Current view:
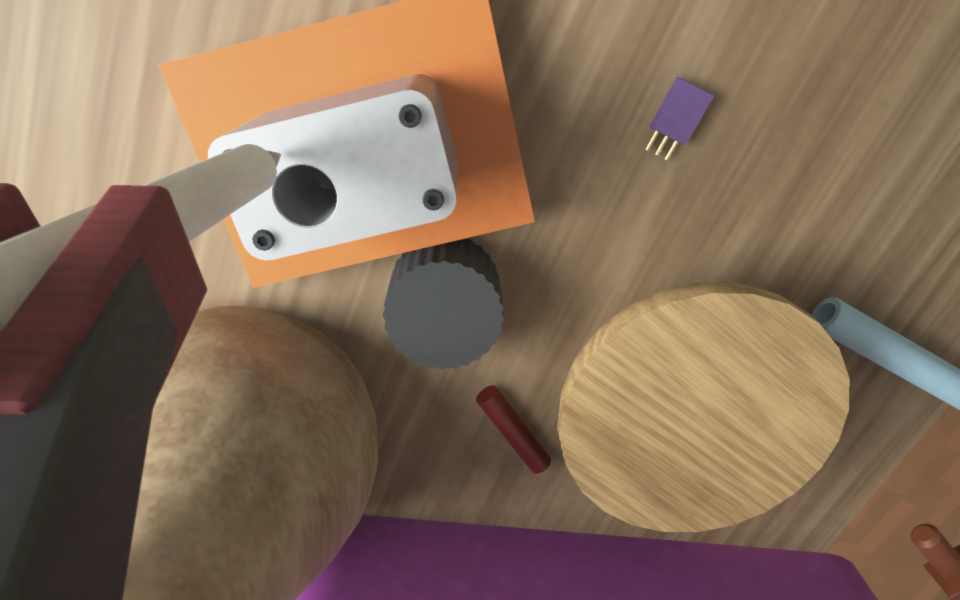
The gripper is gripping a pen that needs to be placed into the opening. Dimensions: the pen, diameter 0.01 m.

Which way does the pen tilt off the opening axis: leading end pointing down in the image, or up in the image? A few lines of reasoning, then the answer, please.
Leading end at (278, 154)
50 mm back along its center line: (182, 205)
If it were straight, that would be at (196, 222)
The difference has a component of 17.2 px up in the image
At about 6.26 px/mm, that's 17.2 / 6.26 = 2.7 mm
Its tail end leans asin(2.7 / 50) = 3° that way, so its leading end points down in the image
Answer: Down
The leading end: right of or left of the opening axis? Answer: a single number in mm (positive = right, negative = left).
-4.6
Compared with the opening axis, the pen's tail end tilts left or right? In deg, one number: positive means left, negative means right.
2
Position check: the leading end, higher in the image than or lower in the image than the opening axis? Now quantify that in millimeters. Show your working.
Leading end at (278, 154), opening at (305, 196)
Gap along the axis ≈ 1.1 mm
Pushed straight in, it lands at (280, 153)
Its miss has a component of 43.1 px up in the image
Scale that way ≈ 4.27 px/mm
Offset = 43.1 / 4.27 = 10.1 mm
Answer: Higher, 10.1 mm
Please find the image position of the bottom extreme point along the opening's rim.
(308, 226)
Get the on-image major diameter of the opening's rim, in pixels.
66 px
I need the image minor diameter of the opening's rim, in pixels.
58 px
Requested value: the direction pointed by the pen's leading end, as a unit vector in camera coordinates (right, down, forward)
[0.00, -0.37, 0.93]
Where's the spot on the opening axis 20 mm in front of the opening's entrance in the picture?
(283, 222)
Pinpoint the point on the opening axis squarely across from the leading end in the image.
(304, 197)
